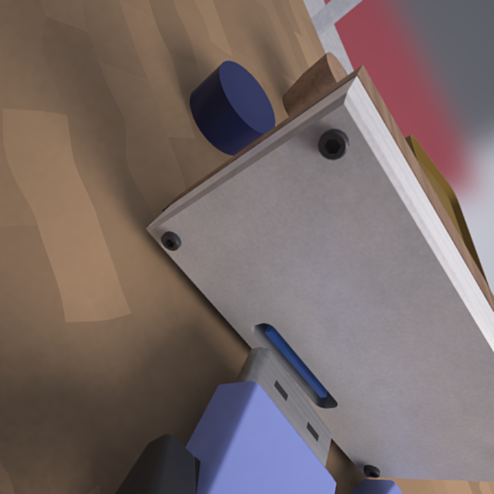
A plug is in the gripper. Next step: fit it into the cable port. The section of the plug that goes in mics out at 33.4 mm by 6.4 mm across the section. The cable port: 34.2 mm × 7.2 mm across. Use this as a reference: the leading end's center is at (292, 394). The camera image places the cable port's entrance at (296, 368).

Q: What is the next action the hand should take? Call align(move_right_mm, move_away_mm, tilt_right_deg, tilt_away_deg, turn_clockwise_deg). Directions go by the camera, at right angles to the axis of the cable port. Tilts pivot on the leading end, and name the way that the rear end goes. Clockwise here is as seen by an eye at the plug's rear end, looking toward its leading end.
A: align(-1.0, -0.8, 2, 2, -3)
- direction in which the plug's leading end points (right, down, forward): [0.38, -0.53, 0.76]
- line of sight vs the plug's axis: 57°
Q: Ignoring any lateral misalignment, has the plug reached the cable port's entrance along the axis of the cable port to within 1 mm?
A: no
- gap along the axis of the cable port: 7.0 mm
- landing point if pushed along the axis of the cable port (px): (299, 371)
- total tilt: 3°
